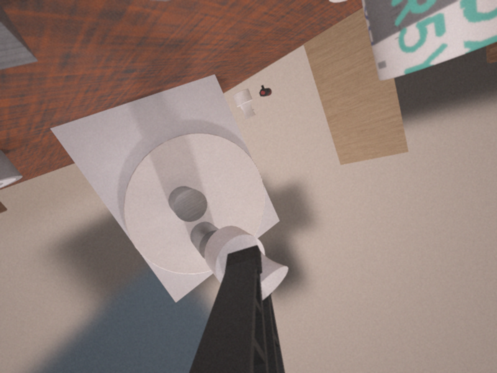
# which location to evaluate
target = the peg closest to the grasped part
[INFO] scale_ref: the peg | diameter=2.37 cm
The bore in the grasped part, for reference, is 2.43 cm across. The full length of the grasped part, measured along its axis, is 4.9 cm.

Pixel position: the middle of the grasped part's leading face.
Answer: (227, 249)

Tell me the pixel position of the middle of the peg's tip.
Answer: (214, 245)

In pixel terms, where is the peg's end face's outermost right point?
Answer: (228, 242)

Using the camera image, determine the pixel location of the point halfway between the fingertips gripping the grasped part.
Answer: (249, 262)

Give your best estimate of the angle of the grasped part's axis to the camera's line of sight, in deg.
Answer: 32 degrees

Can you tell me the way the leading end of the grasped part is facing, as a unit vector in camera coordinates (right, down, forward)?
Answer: [-0.49, -0.07, 0.87]

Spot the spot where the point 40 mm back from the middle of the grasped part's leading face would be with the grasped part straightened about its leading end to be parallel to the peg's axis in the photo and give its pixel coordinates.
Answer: (258, 276)

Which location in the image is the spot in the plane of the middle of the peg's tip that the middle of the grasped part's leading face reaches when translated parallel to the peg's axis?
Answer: (216, 239)

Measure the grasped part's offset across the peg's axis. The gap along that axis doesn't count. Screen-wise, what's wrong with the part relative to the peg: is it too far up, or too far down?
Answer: It's too far up on the screen.

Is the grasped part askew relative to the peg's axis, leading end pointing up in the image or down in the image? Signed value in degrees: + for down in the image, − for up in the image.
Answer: 0
